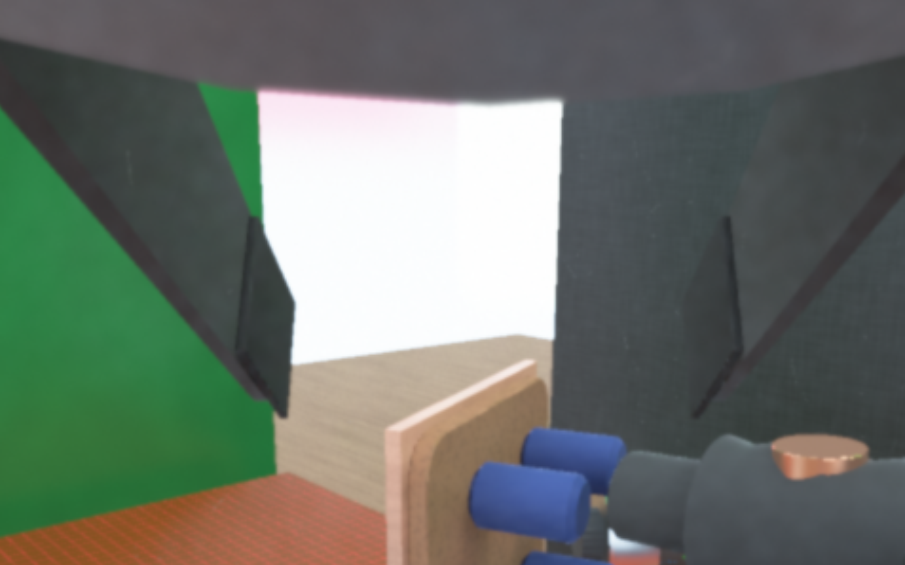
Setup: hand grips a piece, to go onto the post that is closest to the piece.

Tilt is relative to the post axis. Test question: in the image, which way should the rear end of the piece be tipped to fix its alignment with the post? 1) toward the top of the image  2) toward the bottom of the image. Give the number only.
1
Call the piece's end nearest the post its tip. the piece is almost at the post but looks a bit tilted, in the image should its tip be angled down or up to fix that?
its tip should be angled down.
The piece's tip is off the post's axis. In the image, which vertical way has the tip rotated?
Up
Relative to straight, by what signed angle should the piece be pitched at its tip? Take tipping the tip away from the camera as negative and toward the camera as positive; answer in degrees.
+16°
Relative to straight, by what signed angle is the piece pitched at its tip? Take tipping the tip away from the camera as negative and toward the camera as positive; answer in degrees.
-16°
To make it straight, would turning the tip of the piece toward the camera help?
Yes
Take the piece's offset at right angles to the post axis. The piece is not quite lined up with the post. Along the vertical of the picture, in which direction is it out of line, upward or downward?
Upward
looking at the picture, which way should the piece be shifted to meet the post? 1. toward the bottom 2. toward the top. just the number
1
